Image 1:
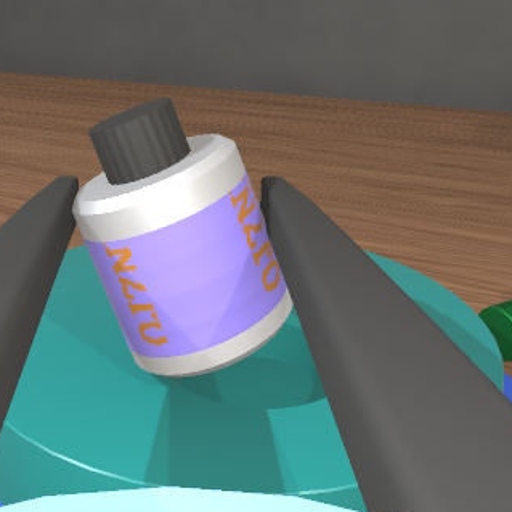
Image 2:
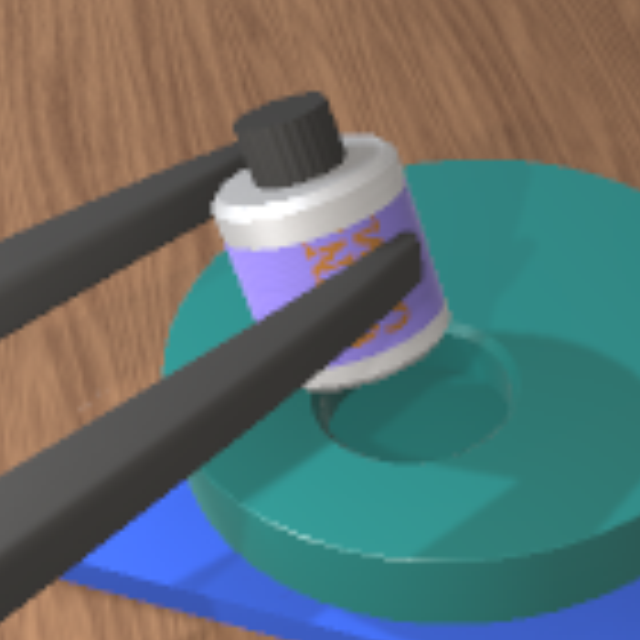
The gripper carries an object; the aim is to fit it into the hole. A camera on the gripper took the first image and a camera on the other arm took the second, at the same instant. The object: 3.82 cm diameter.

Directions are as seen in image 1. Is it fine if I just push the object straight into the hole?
Not yet. Tilt the object's back end 21° to the right, pivoting on its bottom. Shift the object 8.9 mm to the right and 5.6 mm away from the viewer. Then push it straight in.

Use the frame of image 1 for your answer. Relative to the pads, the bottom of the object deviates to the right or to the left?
Right
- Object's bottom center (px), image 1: [215, 329]
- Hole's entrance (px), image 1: [254, 351]
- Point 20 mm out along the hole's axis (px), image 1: [255, 270]
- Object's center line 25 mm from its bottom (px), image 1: [175, 229]
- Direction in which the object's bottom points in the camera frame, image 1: [0.36, 0.92, 0.13]
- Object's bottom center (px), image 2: [365, 349]
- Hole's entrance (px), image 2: [415, 388]
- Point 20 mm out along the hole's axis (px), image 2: [407, 315]
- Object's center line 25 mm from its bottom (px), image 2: [326, 240]
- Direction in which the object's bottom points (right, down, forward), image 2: [0.26, 0.82, 0.51]
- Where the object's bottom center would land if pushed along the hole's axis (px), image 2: [369, 378]
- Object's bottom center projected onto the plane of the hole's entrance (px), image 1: [215, 362]
